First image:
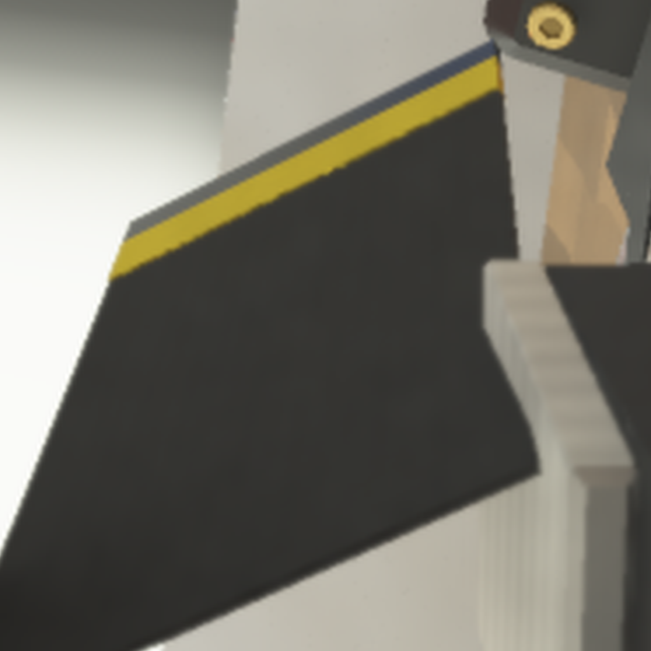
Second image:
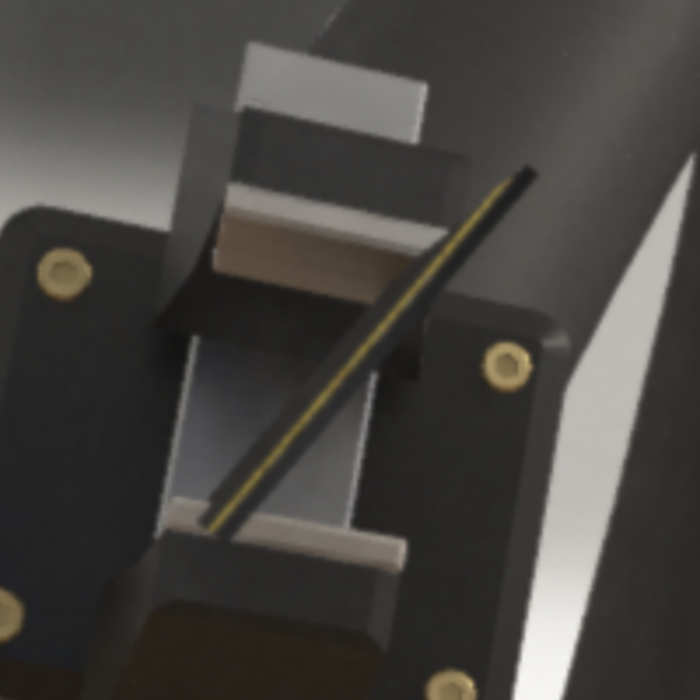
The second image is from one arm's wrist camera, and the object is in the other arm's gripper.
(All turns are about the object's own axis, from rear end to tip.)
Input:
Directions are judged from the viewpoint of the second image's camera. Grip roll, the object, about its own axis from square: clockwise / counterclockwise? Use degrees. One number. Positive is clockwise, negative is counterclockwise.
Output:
29
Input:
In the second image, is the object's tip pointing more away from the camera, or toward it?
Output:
toward
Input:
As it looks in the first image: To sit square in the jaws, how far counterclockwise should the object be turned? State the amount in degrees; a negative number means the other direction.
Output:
-29
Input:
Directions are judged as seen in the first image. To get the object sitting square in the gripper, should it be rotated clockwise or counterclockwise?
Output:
clockwise
